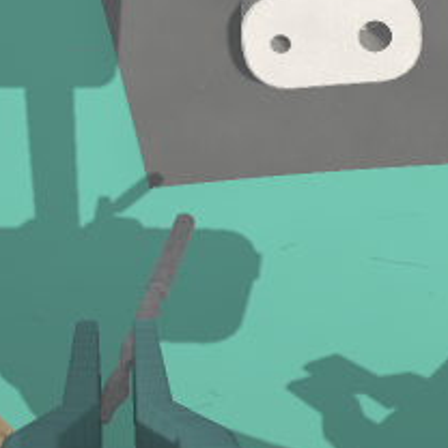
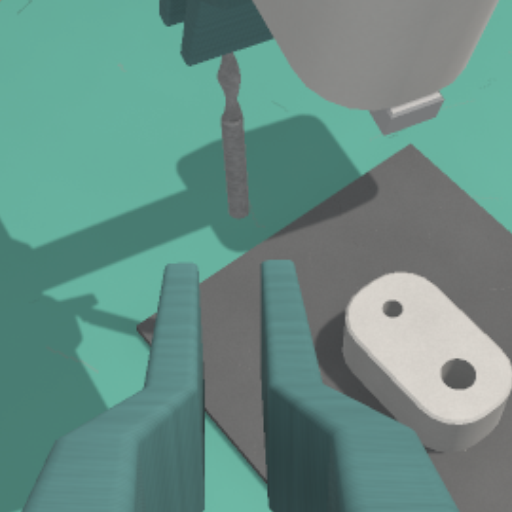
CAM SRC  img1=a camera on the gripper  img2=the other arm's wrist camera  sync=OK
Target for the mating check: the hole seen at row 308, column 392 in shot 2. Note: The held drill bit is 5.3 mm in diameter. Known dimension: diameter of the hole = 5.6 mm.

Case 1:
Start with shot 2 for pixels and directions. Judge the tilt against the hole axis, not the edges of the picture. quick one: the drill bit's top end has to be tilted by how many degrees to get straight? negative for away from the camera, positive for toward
+8°
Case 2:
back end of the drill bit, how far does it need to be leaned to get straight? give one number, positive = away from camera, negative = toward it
-8°
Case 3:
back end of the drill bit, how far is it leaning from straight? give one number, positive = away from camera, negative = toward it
+8°
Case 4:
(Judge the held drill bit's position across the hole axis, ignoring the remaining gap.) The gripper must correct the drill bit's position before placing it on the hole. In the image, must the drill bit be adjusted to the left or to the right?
To the right
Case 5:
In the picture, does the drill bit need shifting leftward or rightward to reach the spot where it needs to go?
It needs shifting rightward.
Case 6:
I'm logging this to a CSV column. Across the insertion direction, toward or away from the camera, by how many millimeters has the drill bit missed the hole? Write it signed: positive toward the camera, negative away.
-2.1
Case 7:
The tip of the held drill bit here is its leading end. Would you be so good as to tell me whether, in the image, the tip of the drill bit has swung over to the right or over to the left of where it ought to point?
It has swung 2° over to the right.
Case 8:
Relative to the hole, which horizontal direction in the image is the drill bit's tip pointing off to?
Right
